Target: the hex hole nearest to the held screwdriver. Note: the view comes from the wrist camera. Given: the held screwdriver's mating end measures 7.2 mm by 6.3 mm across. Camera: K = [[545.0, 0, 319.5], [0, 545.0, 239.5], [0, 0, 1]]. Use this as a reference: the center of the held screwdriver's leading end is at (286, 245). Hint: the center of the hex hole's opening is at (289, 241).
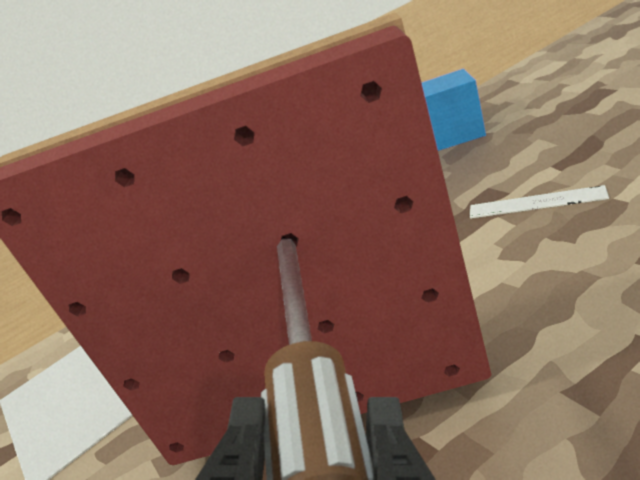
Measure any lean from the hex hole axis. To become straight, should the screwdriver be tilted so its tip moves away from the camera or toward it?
It should be tilted so its tip moves away from the camera.
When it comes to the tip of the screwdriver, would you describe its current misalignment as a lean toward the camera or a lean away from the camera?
Toward
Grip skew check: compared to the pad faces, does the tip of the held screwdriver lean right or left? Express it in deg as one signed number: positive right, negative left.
-8
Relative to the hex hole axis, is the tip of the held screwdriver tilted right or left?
Left
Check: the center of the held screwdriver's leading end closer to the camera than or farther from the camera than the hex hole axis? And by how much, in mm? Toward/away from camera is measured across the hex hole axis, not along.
Farther, 1.4 mm
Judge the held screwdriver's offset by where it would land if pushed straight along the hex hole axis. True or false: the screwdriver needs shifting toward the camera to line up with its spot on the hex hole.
True
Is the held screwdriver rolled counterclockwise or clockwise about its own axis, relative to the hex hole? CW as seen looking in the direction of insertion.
Clockwise
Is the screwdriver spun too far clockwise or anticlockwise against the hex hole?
clockwise
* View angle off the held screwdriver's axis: 36 degrees
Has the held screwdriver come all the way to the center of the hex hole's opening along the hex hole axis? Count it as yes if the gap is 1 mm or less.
Yes
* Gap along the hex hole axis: 0.5 mm
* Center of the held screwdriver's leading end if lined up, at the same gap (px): (289, 242)
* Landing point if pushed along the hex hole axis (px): (286, 244)
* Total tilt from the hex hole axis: 7 degrees
